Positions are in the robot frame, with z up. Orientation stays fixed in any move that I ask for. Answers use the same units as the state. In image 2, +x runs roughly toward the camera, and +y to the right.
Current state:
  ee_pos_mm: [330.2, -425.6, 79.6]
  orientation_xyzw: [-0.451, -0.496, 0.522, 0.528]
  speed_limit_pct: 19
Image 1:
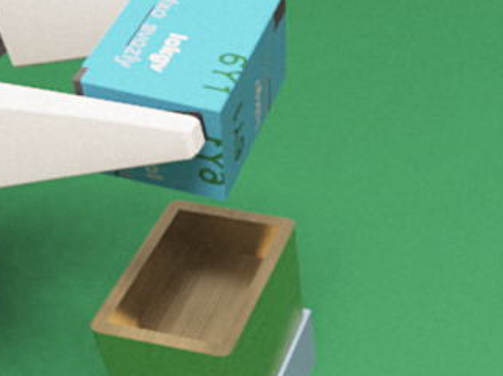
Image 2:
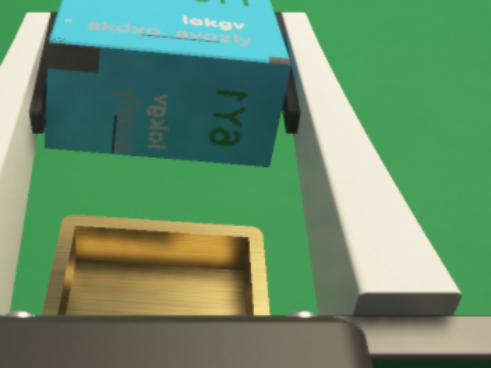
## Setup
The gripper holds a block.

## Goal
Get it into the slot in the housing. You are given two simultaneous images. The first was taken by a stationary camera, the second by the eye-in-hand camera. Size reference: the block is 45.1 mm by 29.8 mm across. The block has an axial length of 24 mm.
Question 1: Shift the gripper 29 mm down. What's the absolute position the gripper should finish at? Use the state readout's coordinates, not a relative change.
[330.2, -425.6, 50.6]
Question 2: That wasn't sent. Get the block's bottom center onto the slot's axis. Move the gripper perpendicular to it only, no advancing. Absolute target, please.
[336.1, -423.2, 79.6]
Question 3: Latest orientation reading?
[-0.451, -0.496, 0.522, 0.528]
